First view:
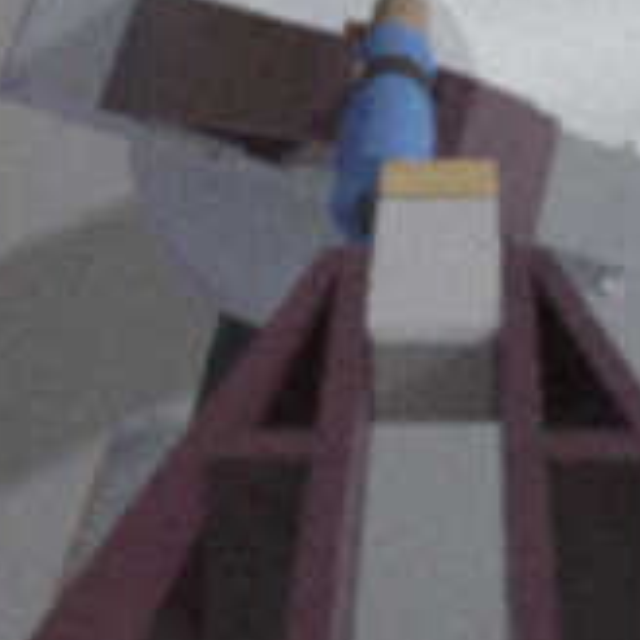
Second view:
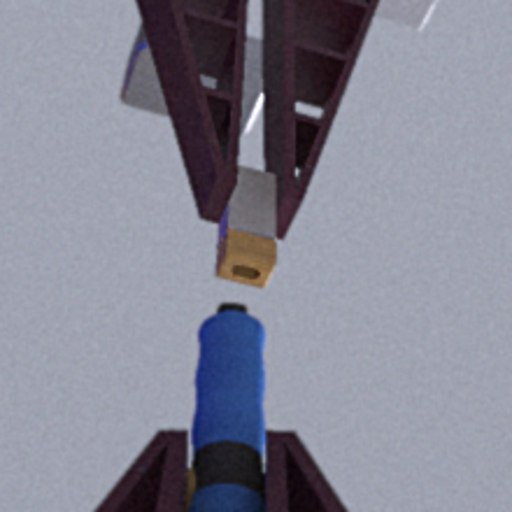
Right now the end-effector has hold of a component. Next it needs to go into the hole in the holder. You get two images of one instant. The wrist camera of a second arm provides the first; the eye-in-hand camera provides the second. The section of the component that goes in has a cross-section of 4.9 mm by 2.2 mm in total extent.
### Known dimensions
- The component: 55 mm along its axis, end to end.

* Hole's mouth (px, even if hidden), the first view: [439, 197]
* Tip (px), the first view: [377, 230]
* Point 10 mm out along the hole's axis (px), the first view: [441, 138]
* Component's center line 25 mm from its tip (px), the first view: [389, 115]
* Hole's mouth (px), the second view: [245, 272]
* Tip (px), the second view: [232, 307]
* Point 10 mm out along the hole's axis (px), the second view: [244, 319]
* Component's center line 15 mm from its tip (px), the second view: [229, 394]
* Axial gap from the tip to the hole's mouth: 20.2 mm
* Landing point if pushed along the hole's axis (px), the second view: [236, 210]
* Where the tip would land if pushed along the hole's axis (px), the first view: [364, 362]
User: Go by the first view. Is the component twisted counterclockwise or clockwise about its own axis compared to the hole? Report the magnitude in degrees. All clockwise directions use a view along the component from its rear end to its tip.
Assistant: 14.4° counterclockwise
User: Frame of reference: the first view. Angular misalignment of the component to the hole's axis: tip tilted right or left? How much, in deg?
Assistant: 0.0°
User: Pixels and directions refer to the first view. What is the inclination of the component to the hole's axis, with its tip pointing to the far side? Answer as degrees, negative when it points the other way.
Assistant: -1.8
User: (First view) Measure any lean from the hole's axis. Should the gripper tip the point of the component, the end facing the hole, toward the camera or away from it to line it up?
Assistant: Away from it
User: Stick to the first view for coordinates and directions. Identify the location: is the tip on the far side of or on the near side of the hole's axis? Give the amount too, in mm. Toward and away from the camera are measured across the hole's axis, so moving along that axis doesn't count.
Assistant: 14.4 mm to the far side
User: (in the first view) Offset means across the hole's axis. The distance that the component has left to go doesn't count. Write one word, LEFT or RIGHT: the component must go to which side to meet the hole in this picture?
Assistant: RIGHT
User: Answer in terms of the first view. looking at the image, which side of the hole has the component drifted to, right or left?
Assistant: left
